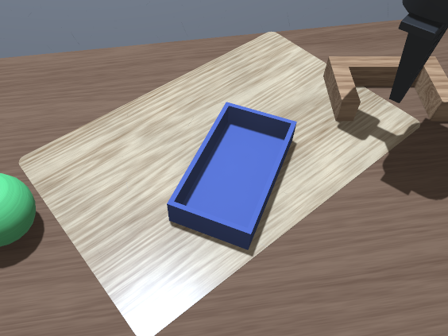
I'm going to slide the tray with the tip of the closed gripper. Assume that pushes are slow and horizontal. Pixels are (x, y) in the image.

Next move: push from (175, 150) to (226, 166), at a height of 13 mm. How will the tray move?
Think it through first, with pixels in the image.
In the image, it goes mostly right.
The center of mass is at (235, 171).
The push's line passes through the center of mass.
Pushing right, through the center of mass, slides it with almost no turn.
Answer: It slides along with almost no turn.
